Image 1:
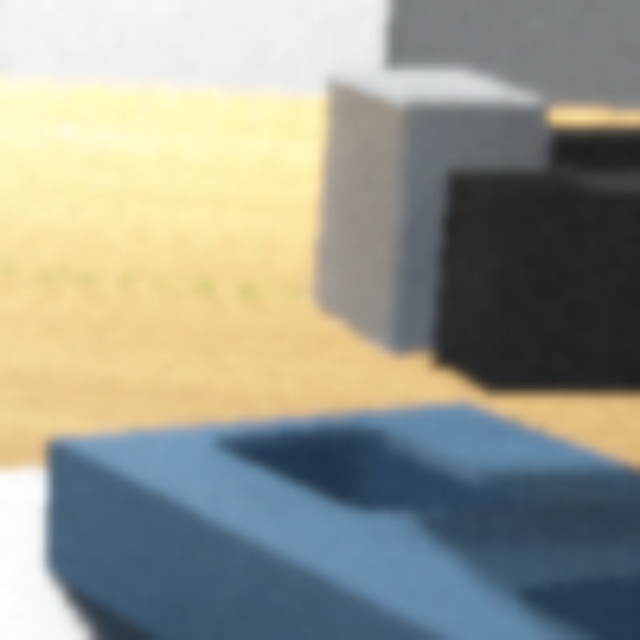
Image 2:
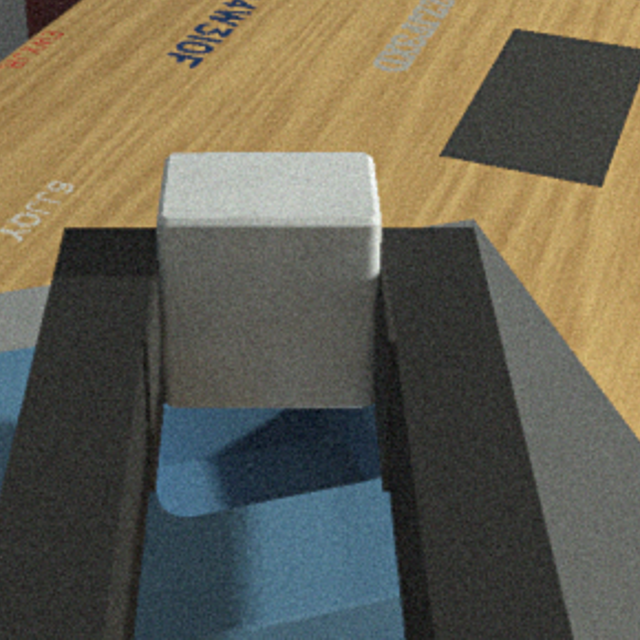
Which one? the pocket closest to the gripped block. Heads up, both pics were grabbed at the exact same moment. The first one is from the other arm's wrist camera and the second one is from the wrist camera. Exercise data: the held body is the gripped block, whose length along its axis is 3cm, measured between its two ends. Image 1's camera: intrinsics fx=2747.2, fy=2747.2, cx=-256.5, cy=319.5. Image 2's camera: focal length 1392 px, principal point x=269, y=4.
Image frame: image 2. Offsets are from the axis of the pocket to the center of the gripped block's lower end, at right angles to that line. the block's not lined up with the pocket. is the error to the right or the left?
to the right
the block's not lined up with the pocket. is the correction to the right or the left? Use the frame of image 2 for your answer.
to the left
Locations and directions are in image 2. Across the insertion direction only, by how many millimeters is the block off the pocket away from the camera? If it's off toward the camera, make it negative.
-5 mm
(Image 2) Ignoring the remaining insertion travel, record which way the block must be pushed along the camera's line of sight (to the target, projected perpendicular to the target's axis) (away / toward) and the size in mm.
Away, 5 mm
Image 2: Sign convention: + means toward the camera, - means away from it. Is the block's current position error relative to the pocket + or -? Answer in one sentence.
The error is +.
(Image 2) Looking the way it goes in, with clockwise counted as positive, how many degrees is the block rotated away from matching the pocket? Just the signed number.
+15
